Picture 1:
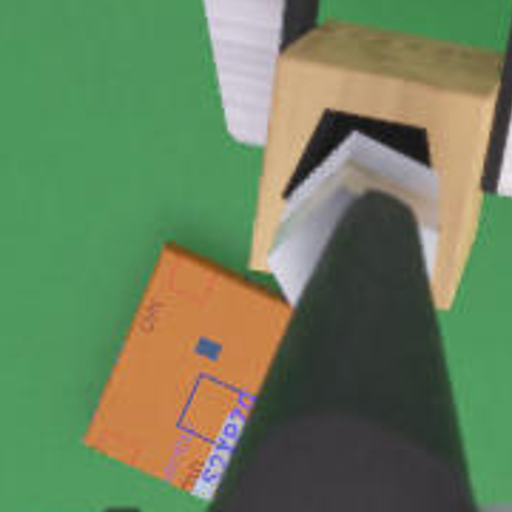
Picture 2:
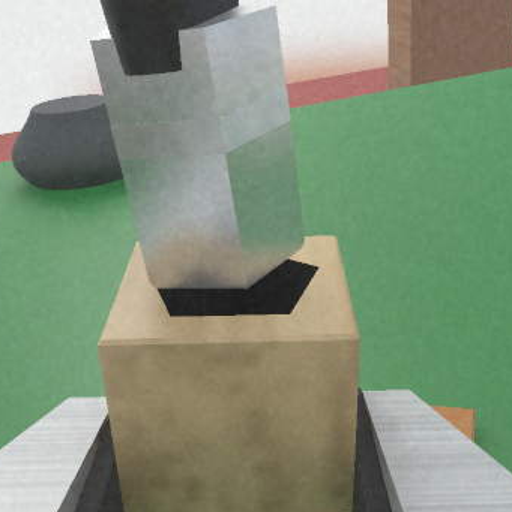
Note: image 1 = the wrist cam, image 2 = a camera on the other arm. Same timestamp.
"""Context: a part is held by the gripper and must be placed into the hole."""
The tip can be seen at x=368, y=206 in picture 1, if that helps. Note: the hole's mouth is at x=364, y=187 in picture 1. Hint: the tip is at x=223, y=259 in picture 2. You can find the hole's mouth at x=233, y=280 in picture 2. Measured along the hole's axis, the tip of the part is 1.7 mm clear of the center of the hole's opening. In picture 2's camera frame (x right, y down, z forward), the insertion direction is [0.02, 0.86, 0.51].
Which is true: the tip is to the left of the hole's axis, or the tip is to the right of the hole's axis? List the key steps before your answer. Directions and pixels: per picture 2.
Tip at x=223, y=259, hole at x=233, y=280
Gap along the axis ≈ 1.7 mm
Pushed straight in, it lands at x=223, y=274
Its miss has a component of 8.8 px to the left
Scale that way ≈ 9.66 px/mm
Offset = 8.8 / 9.66 = 0.9 mm
Final answer: left
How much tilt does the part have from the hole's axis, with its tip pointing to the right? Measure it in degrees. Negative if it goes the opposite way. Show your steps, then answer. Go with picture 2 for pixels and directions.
Tip at x=223, y=259
20 mm back along its center line: x=185, y=56
If it were straight, that would be at x=211, y=53
The difference has a component of 26.2 px to the left
At about 11.16 px/mm, that's 26.2 / 11.16 = 2.3 mm
Its rear end leans asin(2.3 / 20) = 7° that way, so its tip points to the right
Final answer: +7
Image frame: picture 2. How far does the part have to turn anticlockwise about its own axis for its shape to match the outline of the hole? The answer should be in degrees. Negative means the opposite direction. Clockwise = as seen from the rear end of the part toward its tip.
+17
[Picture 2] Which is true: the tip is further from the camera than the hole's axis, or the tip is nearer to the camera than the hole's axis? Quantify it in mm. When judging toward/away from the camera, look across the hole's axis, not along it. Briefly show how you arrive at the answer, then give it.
Picture 2: tip at x=223, y=259, hole at x=233, y=280
Picture 1: tip at x=368, y=206, hole at x=364, y=187
Let g be the gap along the axis, d the offset away from picture 2's camera, and s the offset to the right in picture 2
s ≈ -0.9 mm
In picture 2 it looks 2.3 mm out along the axis: 0.91 g + 0.42 d = 2.3
In picture 1 it looks 1.5 mm out along the axis: 0.29 g + 0.84 d + 0.45 s = 1.5
Solving: g = 1.8 mm, d = 1.7 mm
Final answer: further, 1.7 mm
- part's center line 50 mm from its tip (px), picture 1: x=336, y=385
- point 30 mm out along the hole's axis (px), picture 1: x=309, y=267
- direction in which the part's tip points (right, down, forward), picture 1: [0.05, -0.41, 0.91]
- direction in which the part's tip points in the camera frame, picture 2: [0.14, 0.85, 0.51]
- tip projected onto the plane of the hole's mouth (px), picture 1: x=371, y=202
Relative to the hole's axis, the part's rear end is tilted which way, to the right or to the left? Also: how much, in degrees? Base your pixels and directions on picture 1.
right, 7°
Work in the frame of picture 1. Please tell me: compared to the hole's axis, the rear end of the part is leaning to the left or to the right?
right
